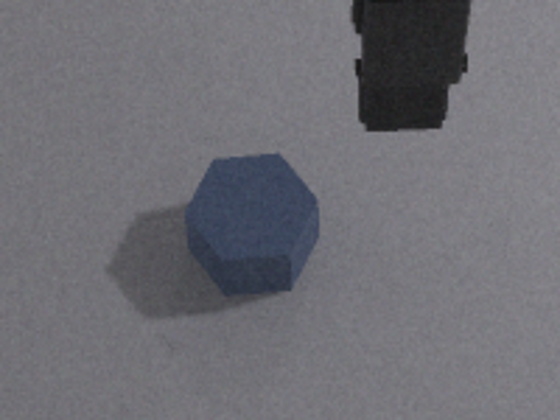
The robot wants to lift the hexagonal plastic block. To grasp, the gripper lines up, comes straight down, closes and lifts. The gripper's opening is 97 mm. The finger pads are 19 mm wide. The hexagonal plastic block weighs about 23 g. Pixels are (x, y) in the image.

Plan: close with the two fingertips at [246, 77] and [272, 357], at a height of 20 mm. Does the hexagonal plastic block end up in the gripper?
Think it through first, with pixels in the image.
Way in: clear.
The fingers overlap it by 4 mm from their tips.
Width at the pads: 34 mm
Once gripped, the pads press on it head-on.
Weight: about 23 g
Center of mass: [252, 224], 3 mm horizontally from the middle of where it's gripped
The pads can hold that.
Answer: Yes.
